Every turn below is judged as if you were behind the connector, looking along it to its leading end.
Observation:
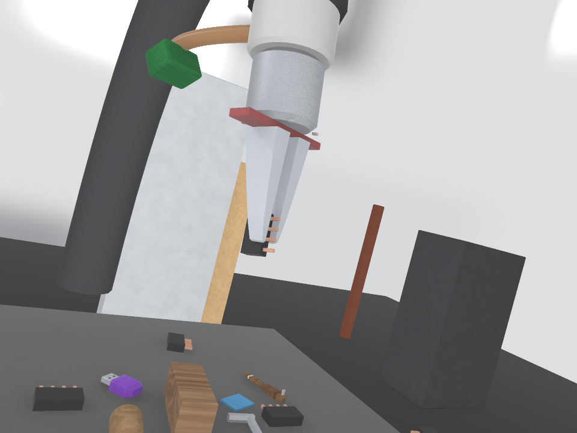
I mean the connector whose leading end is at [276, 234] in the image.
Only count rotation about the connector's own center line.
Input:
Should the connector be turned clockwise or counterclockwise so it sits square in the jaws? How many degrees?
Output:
10° clockwise
